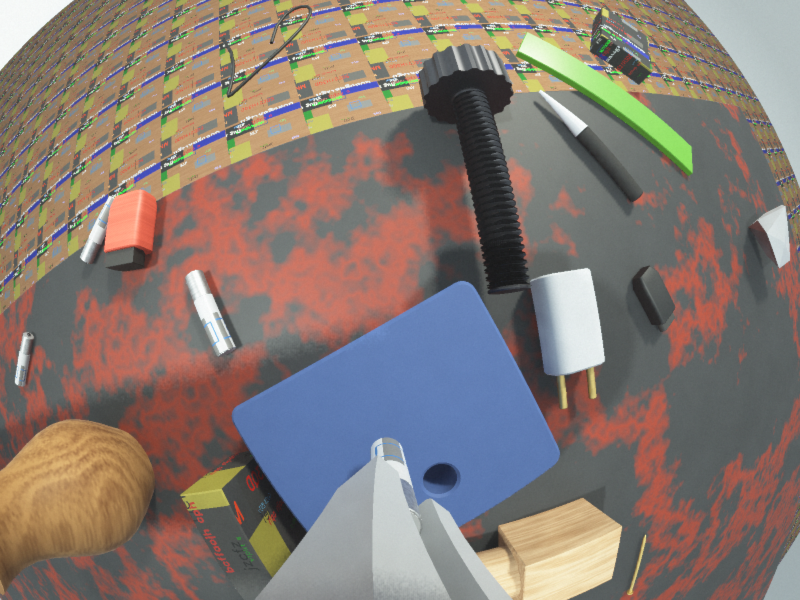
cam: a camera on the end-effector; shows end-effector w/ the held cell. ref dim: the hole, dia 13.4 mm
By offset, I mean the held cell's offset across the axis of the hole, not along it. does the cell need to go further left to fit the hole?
no
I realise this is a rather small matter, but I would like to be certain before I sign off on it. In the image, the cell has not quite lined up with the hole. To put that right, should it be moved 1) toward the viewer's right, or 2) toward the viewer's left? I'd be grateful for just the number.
1
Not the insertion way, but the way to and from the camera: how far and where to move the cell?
22.5 mm farther from the camera
